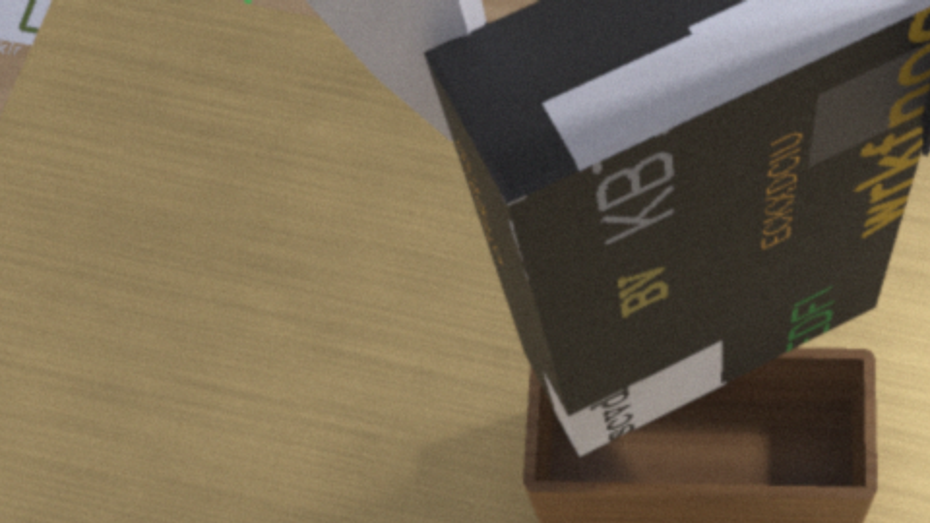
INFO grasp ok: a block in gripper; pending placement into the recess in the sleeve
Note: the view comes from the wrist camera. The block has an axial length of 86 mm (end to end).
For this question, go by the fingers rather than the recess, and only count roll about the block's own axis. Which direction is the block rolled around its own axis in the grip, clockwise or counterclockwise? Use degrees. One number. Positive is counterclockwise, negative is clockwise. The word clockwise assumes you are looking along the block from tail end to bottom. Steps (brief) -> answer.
Across its bottom, its midline runs from [556, 403] to [841, 263]
Square in the fingers, that would run from [539, 329] to [862, 335]
So it's rolled about 29° counterclockwise
Final answer: +29

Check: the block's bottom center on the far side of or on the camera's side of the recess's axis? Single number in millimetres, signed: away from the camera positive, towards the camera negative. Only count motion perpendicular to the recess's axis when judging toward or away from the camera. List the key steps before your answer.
Bottom at [701, 332], recess at [701, 419]
Gap along the axis ≈ 27.6 mm
Pushed straight in, it lands at [701, 392]
Its miss has a component of 26.5 px away from the camera
Scale that way ≈ 4.93 px/mm
Offset = 26.5 / 4.93 = 5.4 mm
Final answer: +5.4

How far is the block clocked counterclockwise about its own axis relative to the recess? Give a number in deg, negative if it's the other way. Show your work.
Across its bottom, its midline runs from [556, 403] to [841, 263]
Matched to the recess, that would run from [539, 329] to [862, 335]
So it's rolled about 29° counterclockwise
Final answer: +29

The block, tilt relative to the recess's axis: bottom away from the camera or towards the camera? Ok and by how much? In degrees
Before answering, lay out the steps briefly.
Bottom at [701, 332]
50 mm back along its center line: [700, 182]
If it were straight, that would be at [701, 178]
The difference has a component of 4.4 px towards the camera
At about 6.59 px/mm, that's 4.4 / 6.59 = 0.7 mm
Its tail end leans asin(0.7 / 50) = 1° that way, so its bottom points away from the camera
Final answer: Away, 1 deg

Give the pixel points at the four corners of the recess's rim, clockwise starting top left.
[542, 352], [864, 358], [866, 487], [534, 481]

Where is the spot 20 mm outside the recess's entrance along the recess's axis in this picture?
[701, 378]

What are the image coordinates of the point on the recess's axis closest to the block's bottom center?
[702, 361]
